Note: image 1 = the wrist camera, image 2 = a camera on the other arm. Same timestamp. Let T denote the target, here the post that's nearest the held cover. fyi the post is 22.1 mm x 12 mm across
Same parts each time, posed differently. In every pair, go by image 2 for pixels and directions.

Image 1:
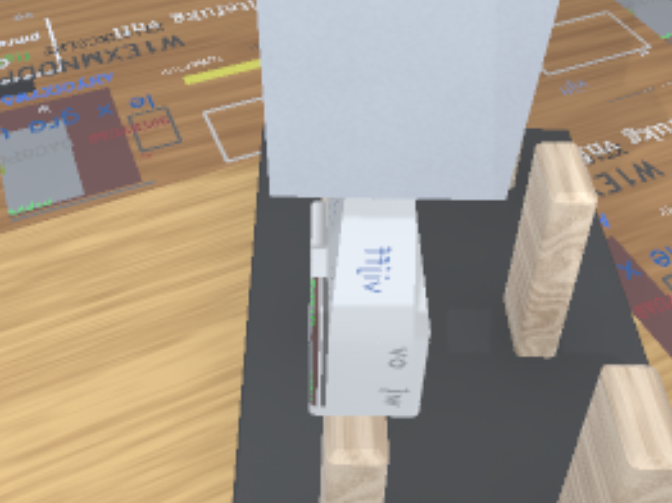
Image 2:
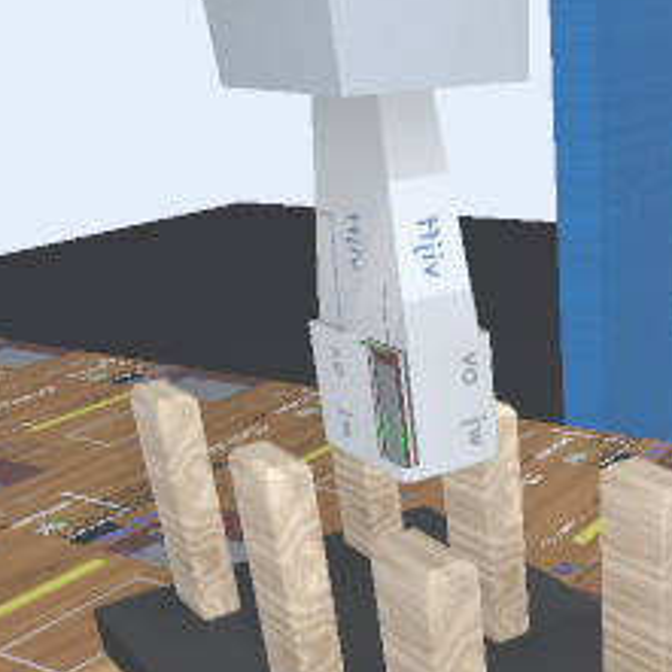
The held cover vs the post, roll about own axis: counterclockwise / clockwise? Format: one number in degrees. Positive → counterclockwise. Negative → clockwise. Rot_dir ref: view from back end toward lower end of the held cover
0
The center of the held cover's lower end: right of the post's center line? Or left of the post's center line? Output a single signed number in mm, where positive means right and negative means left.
0.0
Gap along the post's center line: 19.5 mm

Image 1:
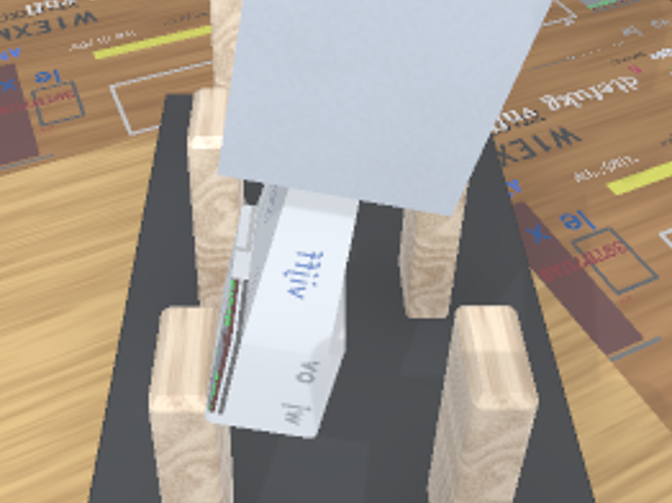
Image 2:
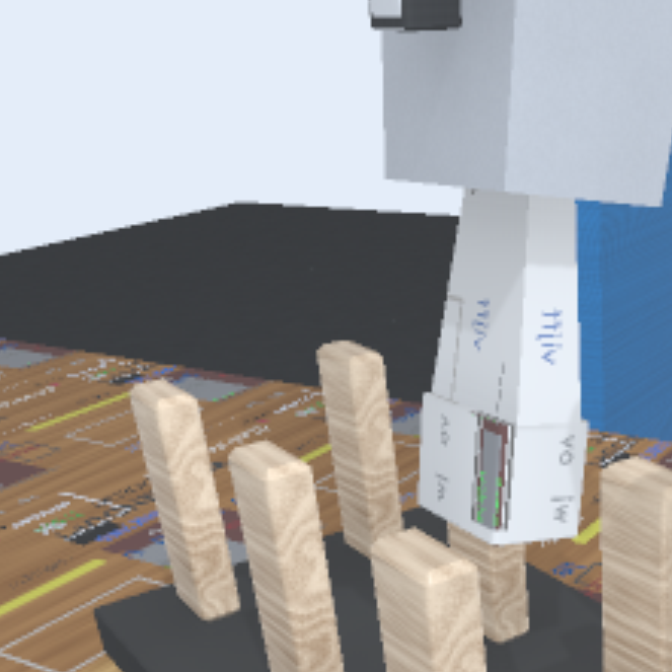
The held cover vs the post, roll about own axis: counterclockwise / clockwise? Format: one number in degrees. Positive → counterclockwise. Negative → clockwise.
-3
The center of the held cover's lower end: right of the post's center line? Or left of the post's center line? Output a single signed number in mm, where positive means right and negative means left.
14.4
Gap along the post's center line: 2.4 mm

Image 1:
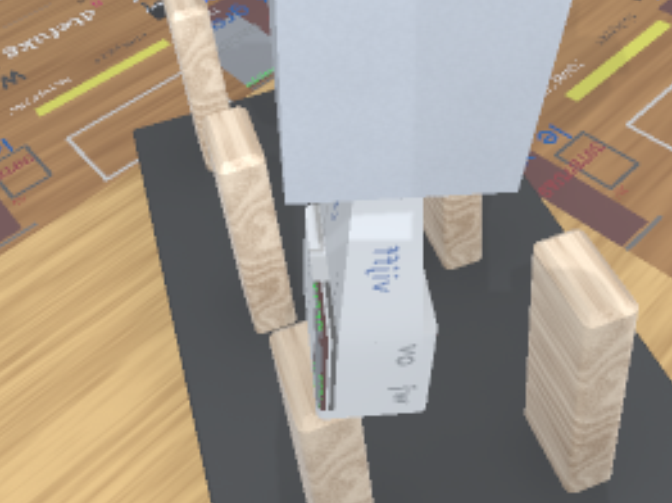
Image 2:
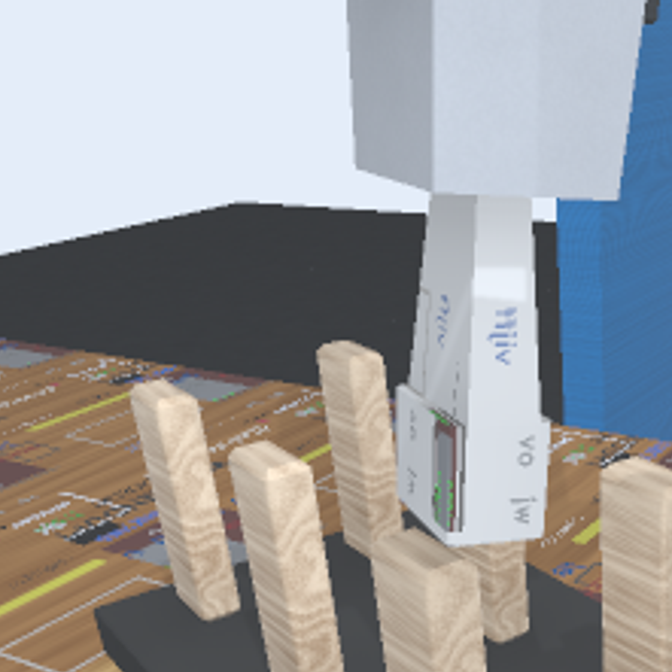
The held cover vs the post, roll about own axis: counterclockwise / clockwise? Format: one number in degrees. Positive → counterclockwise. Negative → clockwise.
-12
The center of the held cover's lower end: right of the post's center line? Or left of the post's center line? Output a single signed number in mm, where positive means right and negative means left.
9.2
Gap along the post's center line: 4.3 mm

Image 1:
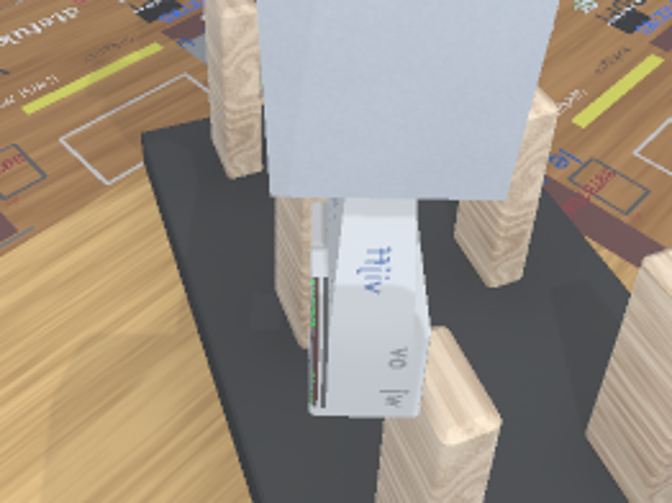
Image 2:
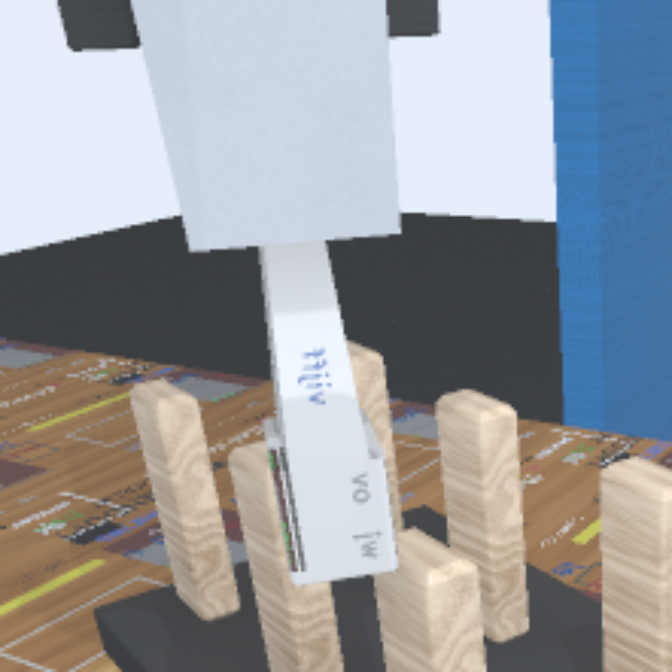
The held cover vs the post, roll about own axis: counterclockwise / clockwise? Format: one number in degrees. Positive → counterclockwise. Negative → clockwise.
-21
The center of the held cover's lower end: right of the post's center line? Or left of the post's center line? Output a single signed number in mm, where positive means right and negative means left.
-15.4
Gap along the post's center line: 0.1 mm

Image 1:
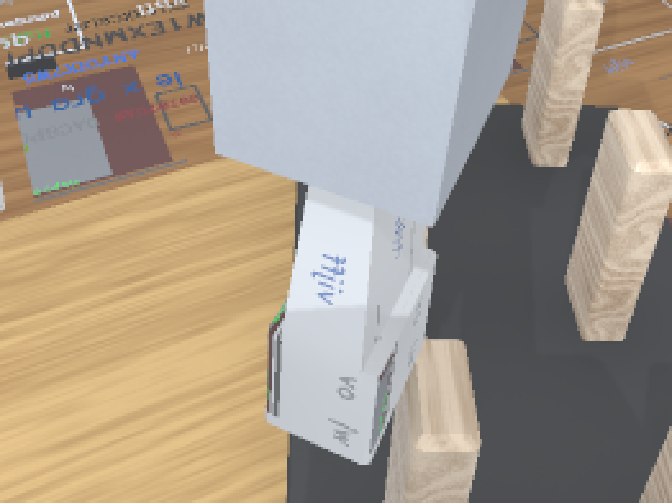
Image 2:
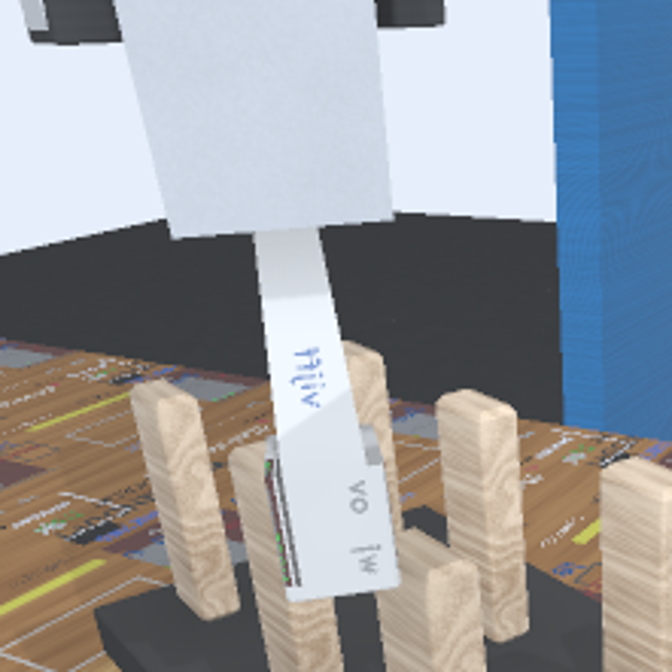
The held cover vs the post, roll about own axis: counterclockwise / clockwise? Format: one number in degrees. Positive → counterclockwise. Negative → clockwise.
-25
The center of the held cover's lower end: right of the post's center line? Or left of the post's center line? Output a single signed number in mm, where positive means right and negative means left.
-14.8
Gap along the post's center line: 1.6 mm
